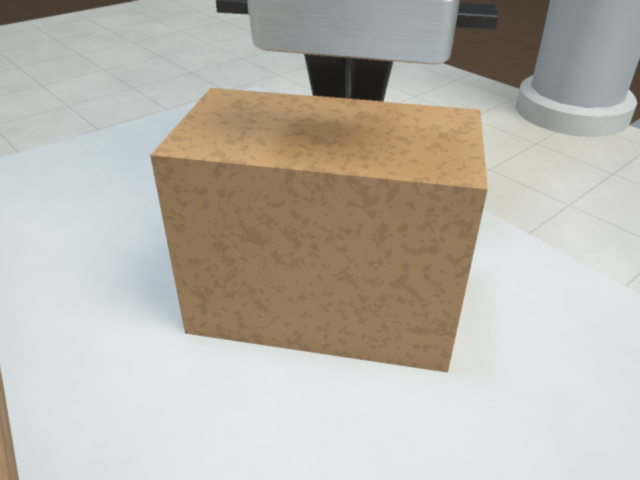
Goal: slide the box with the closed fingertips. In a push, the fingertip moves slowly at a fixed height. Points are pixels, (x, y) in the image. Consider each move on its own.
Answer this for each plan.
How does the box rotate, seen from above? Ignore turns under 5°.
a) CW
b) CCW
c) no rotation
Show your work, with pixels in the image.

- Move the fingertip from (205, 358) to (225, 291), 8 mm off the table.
Center of mass: (326, 226)
Looking along the push, its line passes 49 mm left of the center of mass.
Pushing on the left turns it clockwise.
Answer: a

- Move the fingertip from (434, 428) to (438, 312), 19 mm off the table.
Center of mass: (326, 226)
Looking along the push, its line passes 55 mm right of the center of mass.
Pushing on the right turns it counterclockwise.
Answer: b
